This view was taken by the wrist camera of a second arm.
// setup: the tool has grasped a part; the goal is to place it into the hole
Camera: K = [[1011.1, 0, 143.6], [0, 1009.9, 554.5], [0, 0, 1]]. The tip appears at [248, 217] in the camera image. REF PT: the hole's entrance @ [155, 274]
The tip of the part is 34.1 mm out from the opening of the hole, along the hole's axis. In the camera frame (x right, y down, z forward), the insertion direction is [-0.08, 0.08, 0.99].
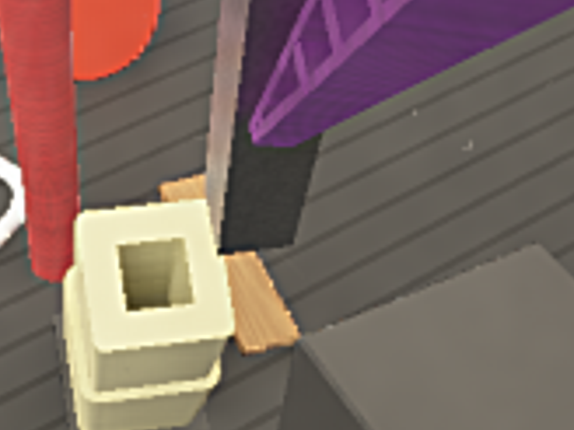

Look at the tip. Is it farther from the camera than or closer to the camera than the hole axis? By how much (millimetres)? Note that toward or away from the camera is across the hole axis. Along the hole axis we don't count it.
0 mm

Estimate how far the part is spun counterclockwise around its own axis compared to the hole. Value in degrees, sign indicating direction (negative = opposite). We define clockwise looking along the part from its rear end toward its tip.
0

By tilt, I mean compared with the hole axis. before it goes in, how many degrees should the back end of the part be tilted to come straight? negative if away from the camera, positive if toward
+7°

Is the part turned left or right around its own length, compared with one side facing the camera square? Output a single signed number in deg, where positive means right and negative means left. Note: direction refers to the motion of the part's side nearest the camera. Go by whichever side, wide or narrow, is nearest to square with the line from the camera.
19

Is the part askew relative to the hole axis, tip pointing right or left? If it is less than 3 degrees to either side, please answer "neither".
right

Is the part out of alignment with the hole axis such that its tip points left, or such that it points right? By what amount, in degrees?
right, 7 degrees
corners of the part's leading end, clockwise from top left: [204, 188], [278, 178], [292, 246], [216, 256]
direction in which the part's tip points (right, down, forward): [0.01, 0.22, 0.98]
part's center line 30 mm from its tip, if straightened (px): [296, 106]
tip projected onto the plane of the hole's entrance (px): [213, 297]
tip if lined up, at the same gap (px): [176, 188]
